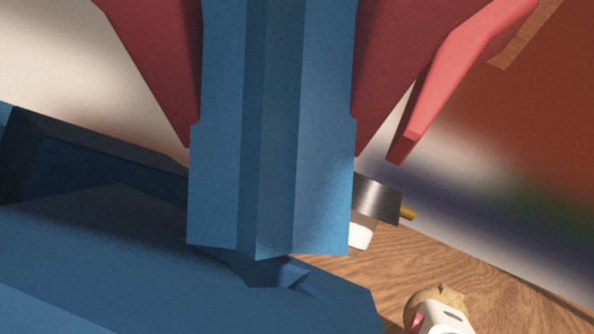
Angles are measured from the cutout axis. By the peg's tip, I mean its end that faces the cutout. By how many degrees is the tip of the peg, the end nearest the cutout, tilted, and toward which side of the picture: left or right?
19.8° to the right
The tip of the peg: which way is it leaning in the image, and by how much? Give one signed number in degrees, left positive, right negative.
-19.8°
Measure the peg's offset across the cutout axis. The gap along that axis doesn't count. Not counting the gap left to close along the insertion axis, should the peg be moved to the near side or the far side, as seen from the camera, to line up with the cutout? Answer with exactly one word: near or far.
far
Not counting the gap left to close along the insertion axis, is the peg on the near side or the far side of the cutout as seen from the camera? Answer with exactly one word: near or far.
near
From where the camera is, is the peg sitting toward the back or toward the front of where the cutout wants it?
front
